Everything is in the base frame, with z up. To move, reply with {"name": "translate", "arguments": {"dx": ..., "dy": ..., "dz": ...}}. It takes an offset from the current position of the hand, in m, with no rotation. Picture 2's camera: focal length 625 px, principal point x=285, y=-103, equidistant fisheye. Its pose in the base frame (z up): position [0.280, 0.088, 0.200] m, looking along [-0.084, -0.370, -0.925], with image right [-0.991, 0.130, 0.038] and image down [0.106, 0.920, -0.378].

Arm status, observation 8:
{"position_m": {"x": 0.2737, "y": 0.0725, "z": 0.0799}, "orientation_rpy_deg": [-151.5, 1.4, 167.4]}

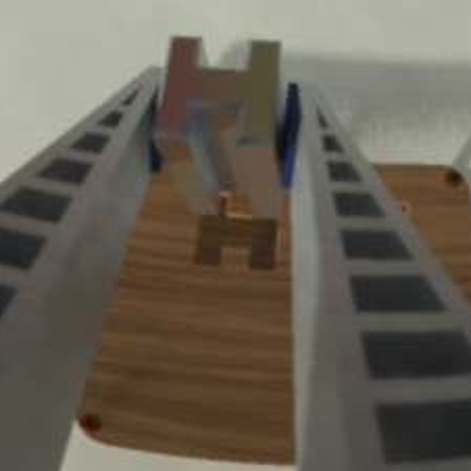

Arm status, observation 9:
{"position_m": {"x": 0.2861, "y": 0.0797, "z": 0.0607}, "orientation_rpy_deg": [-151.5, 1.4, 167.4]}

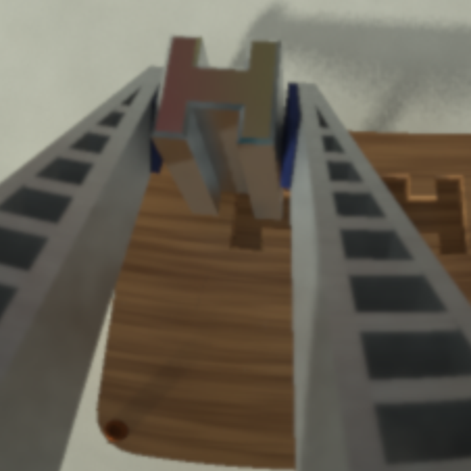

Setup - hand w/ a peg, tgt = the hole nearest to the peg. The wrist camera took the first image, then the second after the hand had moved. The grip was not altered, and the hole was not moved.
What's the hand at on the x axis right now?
0.2861 m

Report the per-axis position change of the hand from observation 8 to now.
{"x": 0.0124, "y": 0.0072, "z": -0.0192}
